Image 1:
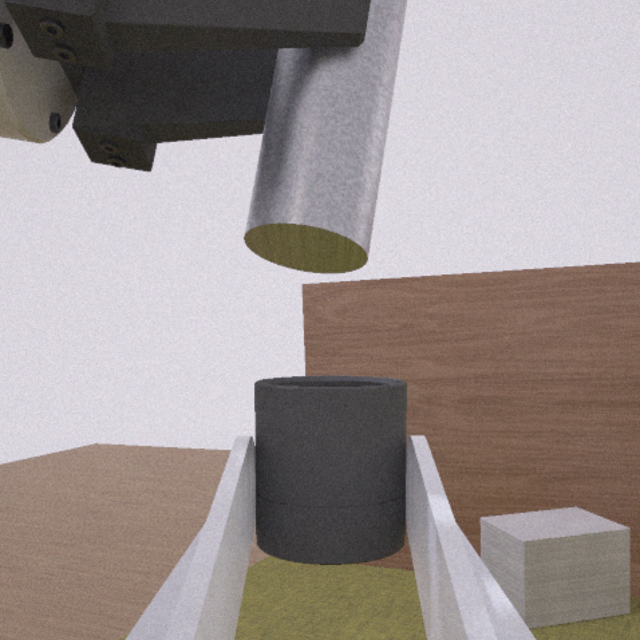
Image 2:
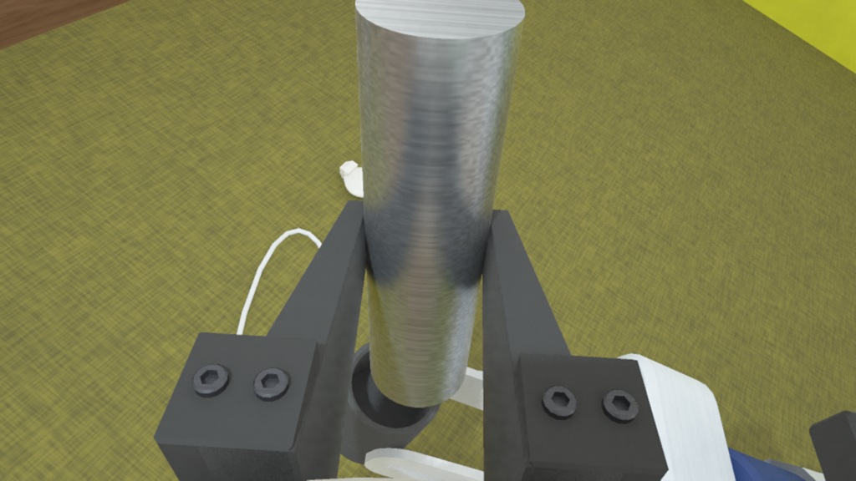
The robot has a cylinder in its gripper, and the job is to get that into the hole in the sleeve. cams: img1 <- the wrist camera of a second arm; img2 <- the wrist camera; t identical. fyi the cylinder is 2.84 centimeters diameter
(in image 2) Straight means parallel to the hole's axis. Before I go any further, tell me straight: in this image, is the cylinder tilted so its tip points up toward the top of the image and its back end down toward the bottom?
No
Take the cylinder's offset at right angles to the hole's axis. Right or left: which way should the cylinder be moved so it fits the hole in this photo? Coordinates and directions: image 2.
right
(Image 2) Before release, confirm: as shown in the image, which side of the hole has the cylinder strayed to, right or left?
Left
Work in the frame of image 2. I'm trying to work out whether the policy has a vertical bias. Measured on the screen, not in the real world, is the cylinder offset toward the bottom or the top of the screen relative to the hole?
Bottom
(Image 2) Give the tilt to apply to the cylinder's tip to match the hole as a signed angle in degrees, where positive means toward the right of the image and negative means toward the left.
-15°
